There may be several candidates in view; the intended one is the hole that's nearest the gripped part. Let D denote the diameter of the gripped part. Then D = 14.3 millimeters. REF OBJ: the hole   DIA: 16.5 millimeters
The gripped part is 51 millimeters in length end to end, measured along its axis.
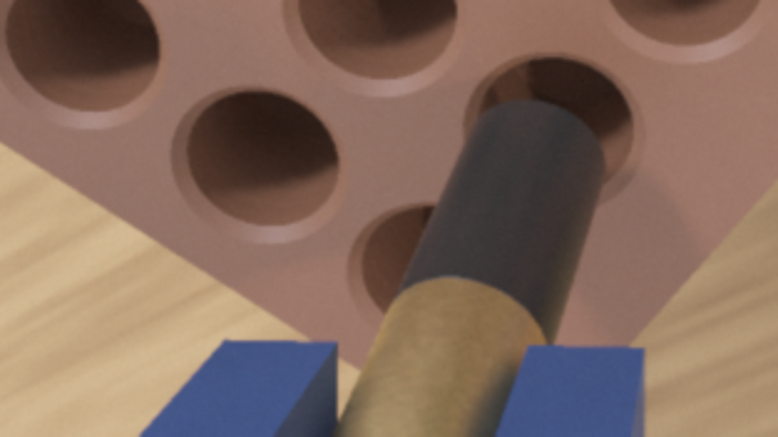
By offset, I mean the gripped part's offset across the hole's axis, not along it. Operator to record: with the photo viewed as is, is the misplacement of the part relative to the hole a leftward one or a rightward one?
Leftward
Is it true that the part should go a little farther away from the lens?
Yes
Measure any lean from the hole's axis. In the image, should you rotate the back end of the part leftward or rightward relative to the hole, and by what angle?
Rightward, 5°
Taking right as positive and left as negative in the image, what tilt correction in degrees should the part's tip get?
-5°
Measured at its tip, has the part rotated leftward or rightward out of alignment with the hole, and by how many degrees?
Rightward, 5°
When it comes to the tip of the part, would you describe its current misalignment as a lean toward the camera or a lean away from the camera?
Toward
